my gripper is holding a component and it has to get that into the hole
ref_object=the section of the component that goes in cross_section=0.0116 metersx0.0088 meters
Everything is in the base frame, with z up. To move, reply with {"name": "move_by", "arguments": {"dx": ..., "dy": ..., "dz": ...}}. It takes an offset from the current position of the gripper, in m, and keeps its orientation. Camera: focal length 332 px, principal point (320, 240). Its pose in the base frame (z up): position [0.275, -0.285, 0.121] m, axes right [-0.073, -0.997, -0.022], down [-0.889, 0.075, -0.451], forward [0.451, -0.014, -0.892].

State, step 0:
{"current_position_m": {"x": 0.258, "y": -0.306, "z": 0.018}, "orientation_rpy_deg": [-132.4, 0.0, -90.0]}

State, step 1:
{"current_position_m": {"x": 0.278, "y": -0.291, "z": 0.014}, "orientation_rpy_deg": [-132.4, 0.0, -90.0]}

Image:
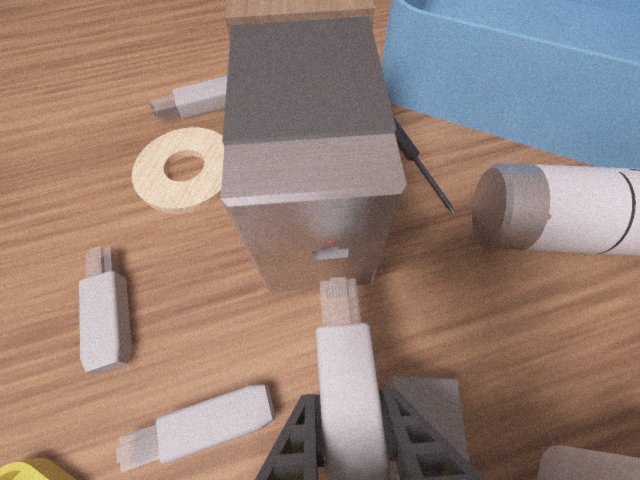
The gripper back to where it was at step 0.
{"name": "move_by", "arguments": {"dx": -0.020, "dy": -0.015, "dz": 0.004}}

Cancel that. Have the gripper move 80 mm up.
{"name": "move_by", "arguments": {"dx": 0.000, "dy": 0.000, "dz": 0.080}}

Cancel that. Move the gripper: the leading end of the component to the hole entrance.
{"name": "move_by", "arguments": {"dx": 0.008, "dy": 0.002, "dz": 0.005}}
